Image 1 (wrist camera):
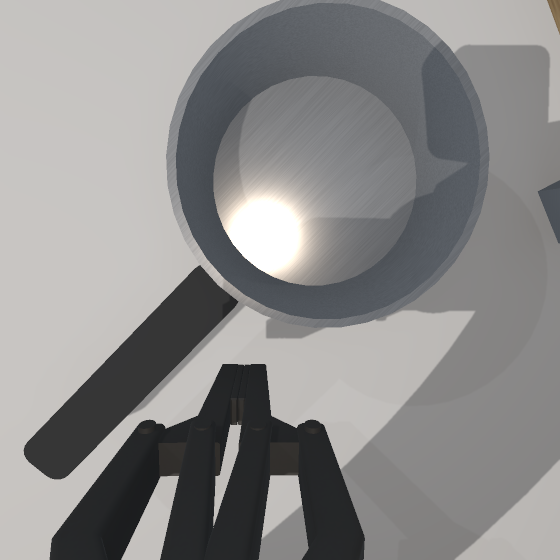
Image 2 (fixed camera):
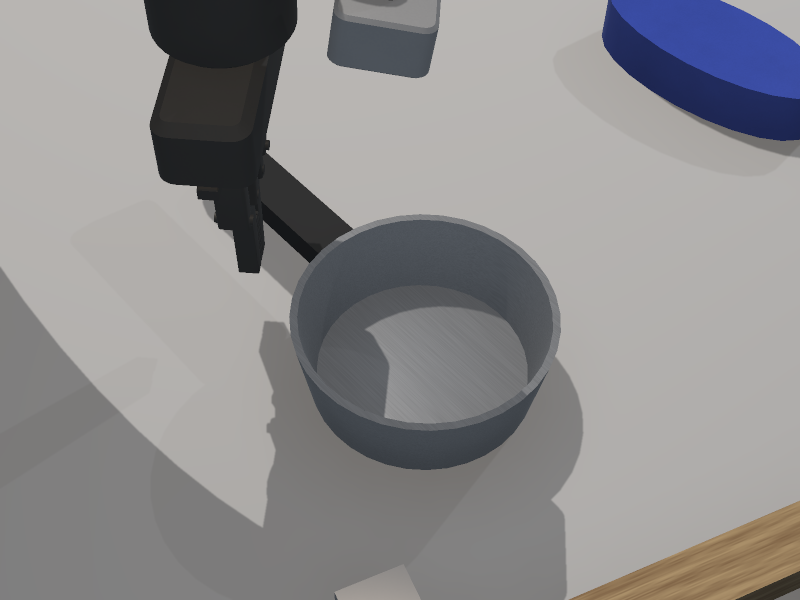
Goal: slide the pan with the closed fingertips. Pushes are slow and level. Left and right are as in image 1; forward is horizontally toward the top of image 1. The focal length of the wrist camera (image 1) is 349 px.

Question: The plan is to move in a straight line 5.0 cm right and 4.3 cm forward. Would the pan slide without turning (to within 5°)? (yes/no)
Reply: no
